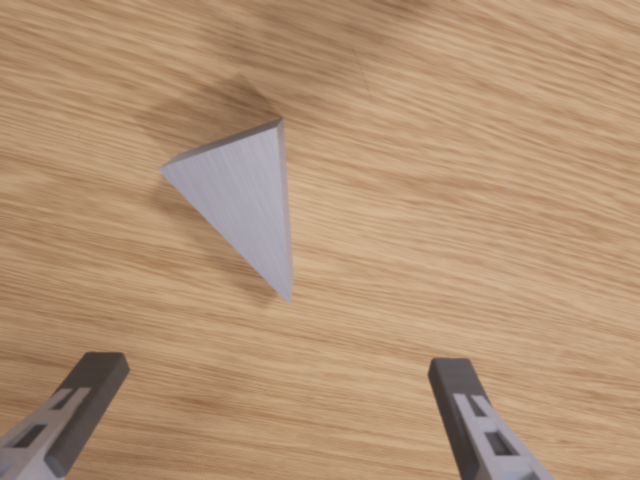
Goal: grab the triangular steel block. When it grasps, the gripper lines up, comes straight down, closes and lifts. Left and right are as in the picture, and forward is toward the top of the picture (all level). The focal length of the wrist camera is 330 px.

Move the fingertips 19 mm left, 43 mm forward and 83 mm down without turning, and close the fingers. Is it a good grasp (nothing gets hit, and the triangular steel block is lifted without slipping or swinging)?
No

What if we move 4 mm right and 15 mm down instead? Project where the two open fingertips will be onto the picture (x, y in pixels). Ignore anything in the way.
(168, 320) and (429, 325)

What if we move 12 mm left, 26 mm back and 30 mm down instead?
(156, 344) and (363, 348)

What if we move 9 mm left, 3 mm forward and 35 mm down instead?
(150, 273) and (374, 277)
